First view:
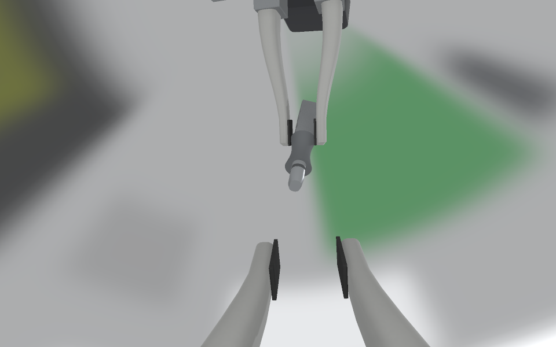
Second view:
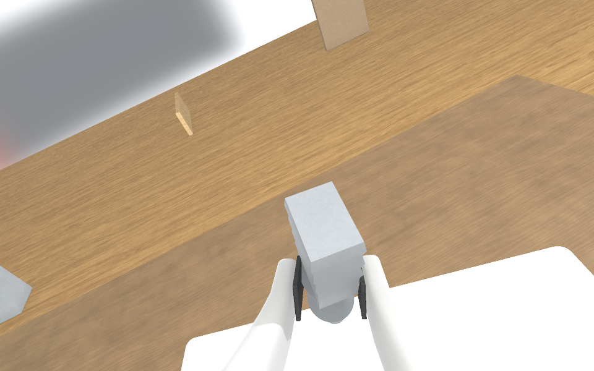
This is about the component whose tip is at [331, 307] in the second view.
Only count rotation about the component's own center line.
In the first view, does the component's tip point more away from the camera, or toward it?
toward
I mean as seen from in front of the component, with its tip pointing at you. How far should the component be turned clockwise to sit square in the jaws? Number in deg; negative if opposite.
-20
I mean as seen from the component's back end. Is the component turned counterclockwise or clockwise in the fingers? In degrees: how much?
counterclockwise, 20 deg
